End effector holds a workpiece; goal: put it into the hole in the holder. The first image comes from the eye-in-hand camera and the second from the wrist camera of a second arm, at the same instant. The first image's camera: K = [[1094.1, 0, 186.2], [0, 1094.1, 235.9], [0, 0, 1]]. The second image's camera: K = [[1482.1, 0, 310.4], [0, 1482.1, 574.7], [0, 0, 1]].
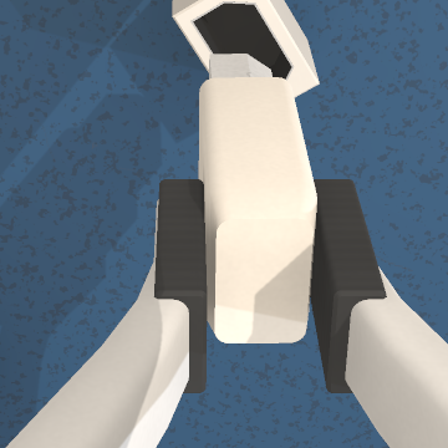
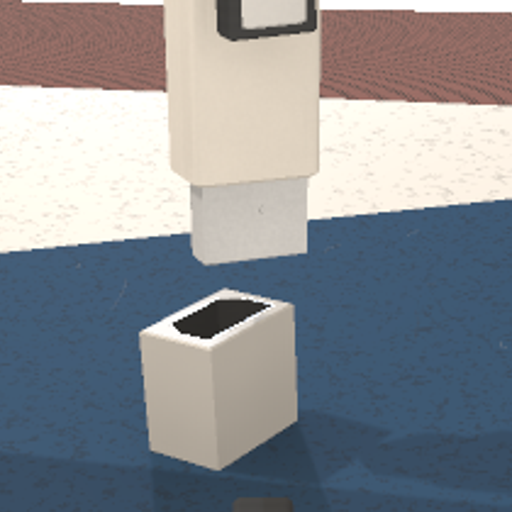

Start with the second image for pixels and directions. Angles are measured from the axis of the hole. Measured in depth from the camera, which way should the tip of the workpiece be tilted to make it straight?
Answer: Away from the camera
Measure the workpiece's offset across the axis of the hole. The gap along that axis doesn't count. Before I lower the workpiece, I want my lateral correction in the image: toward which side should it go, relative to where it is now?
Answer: The left.
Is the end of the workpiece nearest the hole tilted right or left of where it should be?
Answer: left
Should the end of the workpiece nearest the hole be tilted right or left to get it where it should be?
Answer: right
